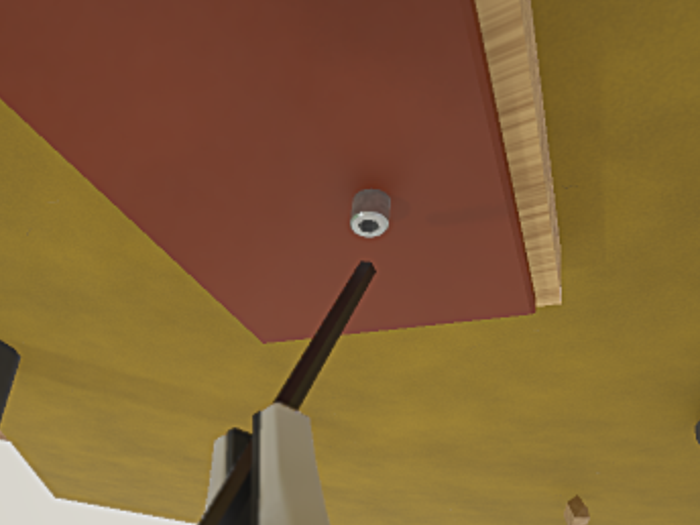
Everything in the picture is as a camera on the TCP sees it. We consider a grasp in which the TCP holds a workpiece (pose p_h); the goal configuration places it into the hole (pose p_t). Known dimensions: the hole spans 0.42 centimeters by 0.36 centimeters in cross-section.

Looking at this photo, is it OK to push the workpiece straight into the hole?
Not yet. Tilt the workpiece's rear end 12.7° to the right and 27.6° further from the camera, pivoting on its tip. Turn it 11.5° clockwise, as seen from its rear end. Move the workpiece 1.3 mm further from the camera. Then slide it straight in.
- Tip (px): (366, 269)
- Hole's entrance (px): (368, 226)
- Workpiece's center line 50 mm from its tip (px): (253, 460)
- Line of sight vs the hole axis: 52.3°
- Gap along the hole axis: 10.3 mm
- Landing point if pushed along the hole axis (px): (371, 222)
